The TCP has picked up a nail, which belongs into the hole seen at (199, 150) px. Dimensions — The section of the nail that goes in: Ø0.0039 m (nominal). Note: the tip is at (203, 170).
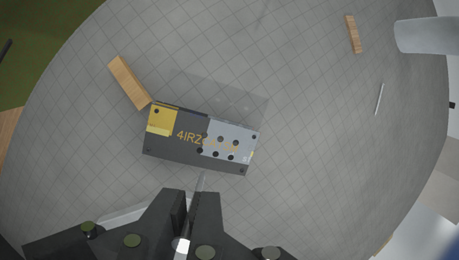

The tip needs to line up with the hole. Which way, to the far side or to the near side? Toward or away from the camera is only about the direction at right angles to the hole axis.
far side
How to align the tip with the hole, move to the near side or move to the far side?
far side
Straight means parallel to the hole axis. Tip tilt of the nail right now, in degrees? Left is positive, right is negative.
-12°
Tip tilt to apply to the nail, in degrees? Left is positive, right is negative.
+12°
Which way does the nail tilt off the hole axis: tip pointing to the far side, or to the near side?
far side
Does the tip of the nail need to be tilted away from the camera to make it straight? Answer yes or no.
no
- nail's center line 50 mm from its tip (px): (186, 232)
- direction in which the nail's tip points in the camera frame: [0.00, -0.25, 0.97]
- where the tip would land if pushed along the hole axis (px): (198, 143)
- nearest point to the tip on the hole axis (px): (205, 180)
